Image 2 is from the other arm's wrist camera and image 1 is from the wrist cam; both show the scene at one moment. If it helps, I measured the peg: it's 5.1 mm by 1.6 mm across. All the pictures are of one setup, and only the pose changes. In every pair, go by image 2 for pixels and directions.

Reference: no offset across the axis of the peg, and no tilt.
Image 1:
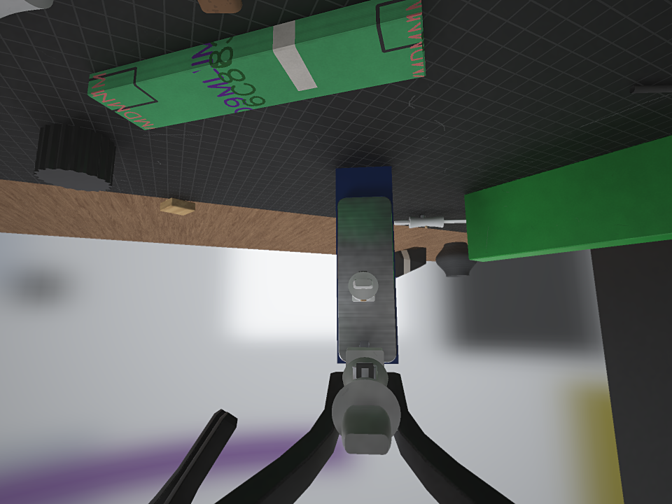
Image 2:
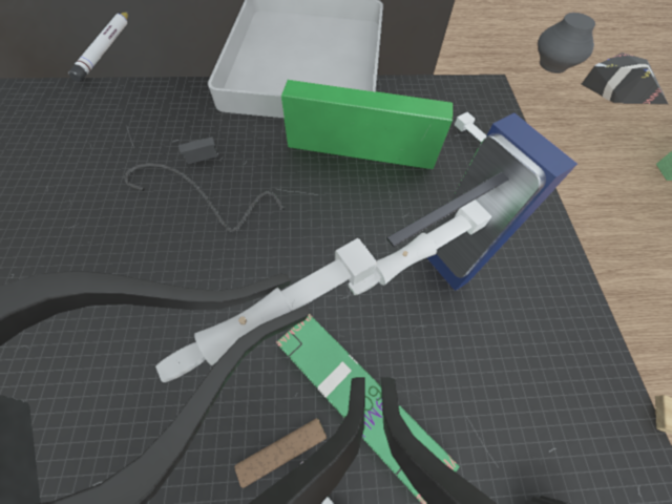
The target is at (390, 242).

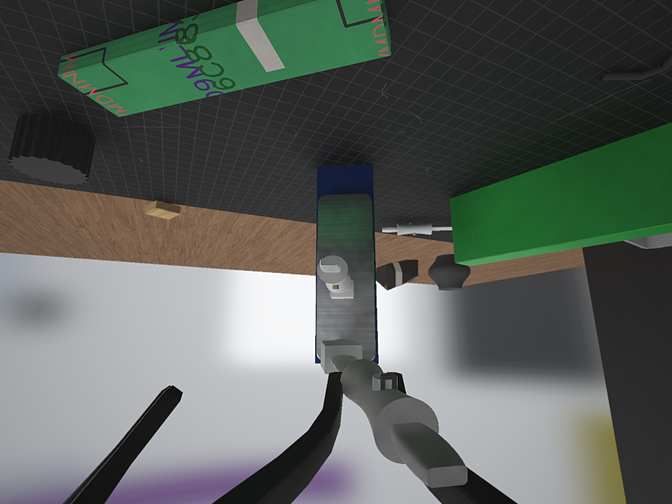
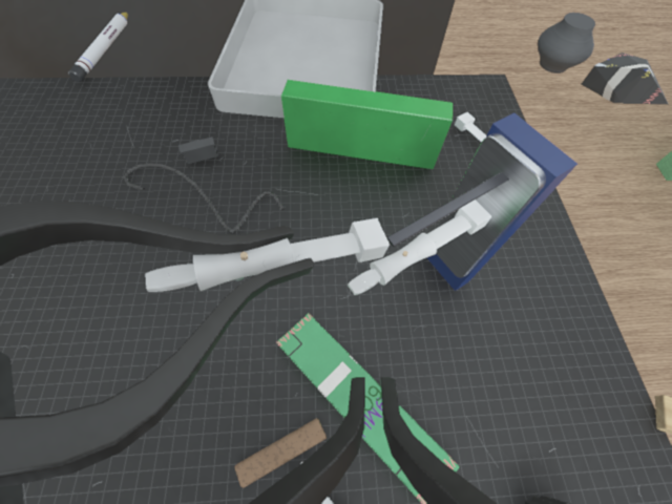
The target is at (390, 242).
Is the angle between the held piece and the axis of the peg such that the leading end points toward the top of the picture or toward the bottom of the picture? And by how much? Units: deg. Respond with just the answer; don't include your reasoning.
17° down

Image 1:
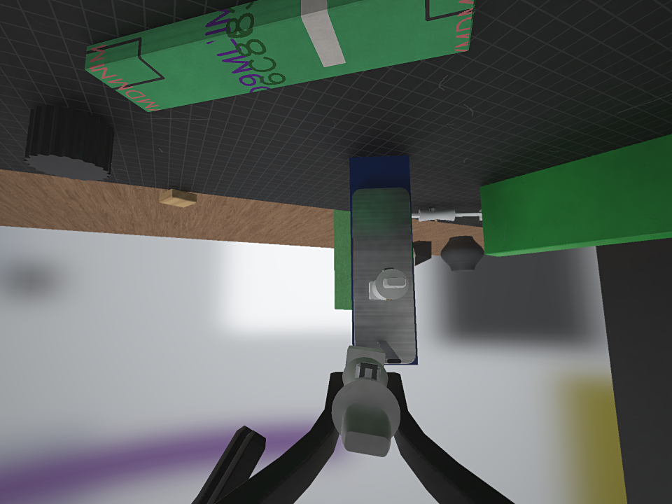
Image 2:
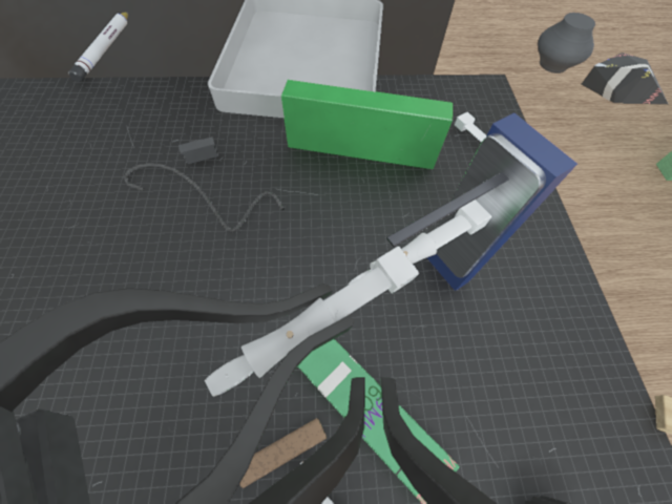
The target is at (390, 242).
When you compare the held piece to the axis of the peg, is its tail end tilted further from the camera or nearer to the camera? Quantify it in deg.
1° further
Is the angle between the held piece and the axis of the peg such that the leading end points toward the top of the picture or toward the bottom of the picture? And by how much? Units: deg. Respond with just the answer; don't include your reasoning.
1° up

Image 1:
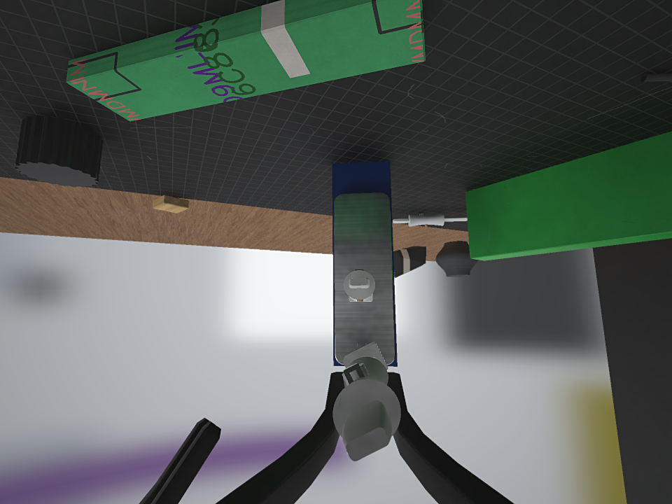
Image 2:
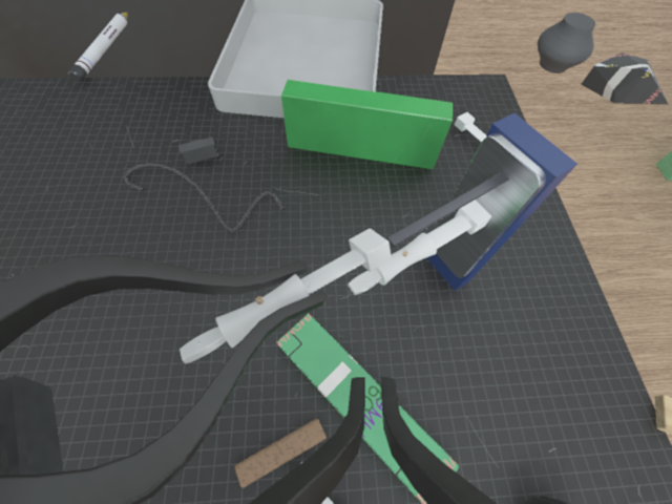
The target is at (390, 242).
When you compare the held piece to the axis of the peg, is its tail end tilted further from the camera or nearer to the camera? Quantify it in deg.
0°
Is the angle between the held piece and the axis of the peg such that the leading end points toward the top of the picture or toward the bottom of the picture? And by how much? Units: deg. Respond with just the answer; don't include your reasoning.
0°
